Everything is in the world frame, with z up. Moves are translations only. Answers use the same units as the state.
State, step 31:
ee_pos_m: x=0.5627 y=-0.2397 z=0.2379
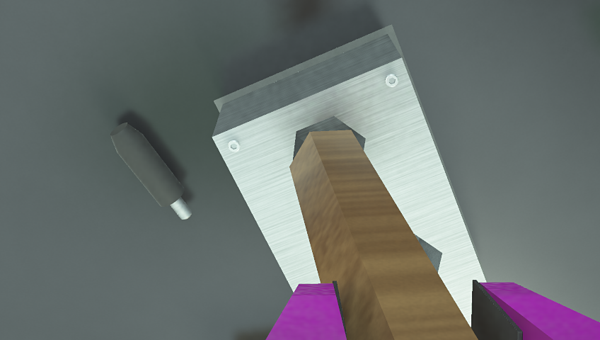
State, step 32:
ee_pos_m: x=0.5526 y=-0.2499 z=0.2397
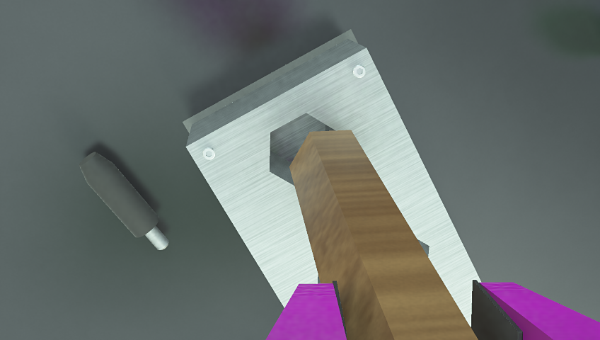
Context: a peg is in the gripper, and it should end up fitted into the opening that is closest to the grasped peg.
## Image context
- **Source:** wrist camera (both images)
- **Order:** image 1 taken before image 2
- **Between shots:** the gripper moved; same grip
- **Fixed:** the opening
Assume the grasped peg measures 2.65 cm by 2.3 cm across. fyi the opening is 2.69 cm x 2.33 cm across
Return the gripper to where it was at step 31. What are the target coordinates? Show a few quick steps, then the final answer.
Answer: Now at x=0.5526 y=-0.2499 z=0.2397
Move by x=0.0101 y=0.0102 z=-0.0018
x: 0.5526 + 0.0101 = 0.5627
y: -0.2499 + 0.0102 = -0.2397
z: 0.2397 - 0.0018 = 0.2379
Final answer: x=0.5627 y=-0.2397 z=0.2379
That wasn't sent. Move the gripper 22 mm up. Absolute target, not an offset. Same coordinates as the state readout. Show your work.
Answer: Now at x=0.5526 y=-0.2499 z=0.2397
Move by x=0.0000 y=0.0000 z=0.0220
x: 0.5526 + 0.0000 = 0.5526
y: -0.2499 + 0.0000 = -0.2499
z: 0.2397 + 0.0220 = 0.2617
Final answer: x=0.5526 y=-0.2499 z=0.2617
